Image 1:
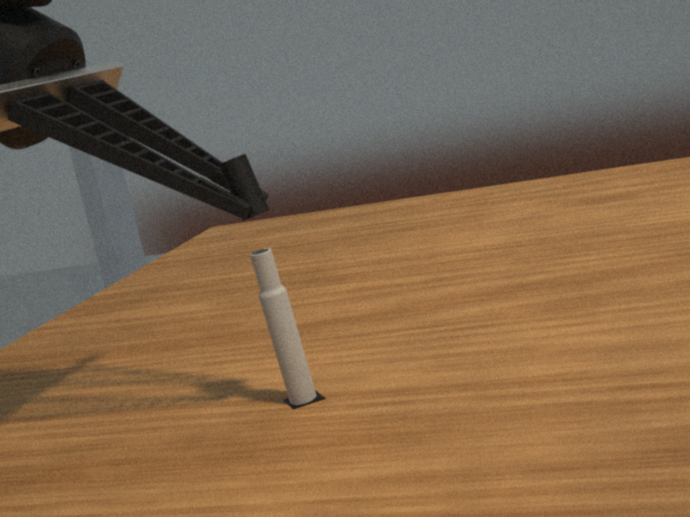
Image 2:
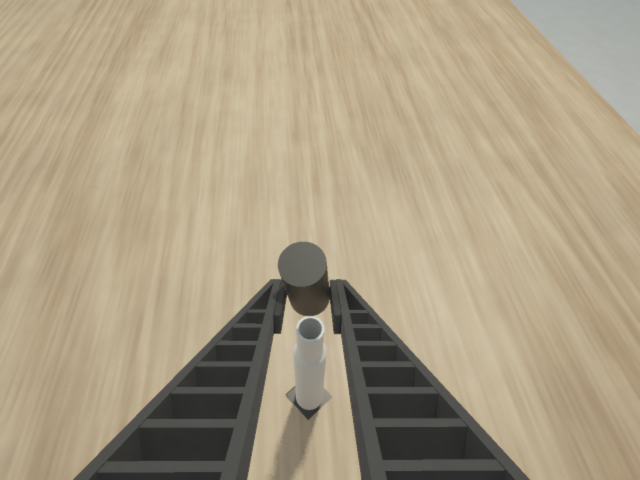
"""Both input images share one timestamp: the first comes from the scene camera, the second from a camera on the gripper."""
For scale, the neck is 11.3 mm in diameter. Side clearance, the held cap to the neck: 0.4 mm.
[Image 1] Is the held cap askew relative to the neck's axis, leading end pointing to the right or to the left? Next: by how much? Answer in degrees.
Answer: 7° right

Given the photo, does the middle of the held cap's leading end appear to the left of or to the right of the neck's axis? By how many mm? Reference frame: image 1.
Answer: 3.2 mm right

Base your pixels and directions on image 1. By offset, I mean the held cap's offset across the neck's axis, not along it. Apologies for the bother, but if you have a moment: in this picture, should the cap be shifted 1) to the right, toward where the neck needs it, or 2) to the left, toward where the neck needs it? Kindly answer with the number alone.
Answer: 2

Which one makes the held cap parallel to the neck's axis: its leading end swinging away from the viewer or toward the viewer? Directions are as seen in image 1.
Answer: away

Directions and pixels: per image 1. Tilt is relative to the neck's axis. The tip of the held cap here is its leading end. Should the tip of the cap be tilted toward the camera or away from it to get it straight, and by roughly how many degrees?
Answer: Away from the camera, 9°

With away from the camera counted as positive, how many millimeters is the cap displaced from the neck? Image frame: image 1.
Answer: -1.3 mm

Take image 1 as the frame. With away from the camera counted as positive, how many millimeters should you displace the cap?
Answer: 1.3 mm
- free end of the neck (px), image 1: [260, 251]
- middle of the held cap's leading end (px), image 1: [256, 215]
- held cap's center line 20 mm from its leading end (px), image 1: [240, 178]
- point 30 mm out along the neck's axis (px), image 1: [243, 195]
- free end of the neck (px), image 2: [310, 328]
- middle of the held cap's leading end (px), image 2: [309, 296]
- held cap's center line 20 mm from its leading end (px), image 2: [305, 276]
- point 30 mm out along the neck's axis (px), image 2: [310, 289]
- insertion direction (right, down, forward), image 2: [-0.03, 0.61, 0.79]
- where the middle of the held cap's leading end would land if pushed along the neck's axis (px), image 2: [309, 320]
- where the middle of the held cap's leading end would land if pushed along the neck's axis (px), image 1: [266, 250]
